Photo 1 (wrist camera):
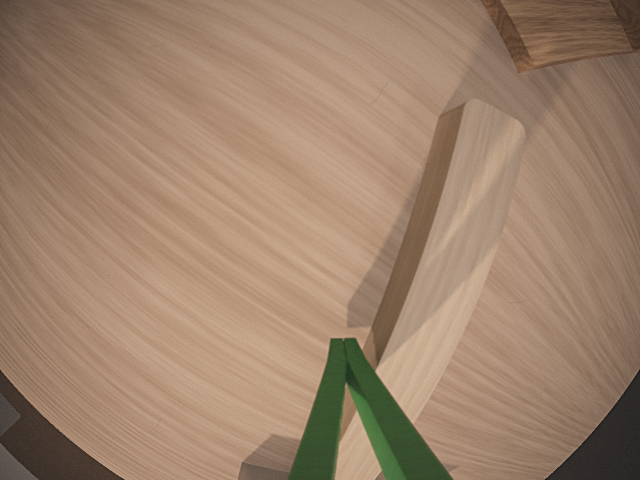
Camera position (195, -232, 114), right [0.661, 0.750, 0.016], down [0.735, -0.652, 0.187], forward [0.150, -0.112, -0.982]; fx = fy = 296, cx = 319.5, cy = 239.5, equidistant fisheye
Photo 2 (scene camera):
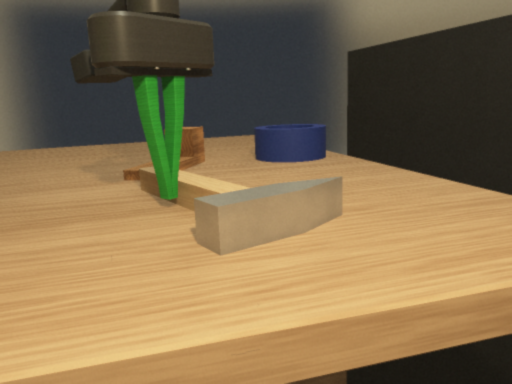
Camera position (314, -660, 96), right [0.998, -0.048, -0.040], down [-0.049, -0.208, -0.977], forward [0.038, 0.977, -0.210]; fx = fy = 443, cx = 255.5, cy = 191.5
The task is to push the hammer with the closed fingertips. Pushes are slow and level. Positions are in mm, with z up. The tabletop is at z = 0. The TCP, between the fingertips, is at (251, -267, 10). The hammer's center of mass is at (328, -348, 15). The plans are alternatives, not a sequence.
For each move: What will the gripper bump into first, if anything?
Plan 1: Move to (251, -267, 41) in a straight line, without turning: Nothing
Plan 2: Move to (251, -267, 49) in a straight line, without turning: Nothing
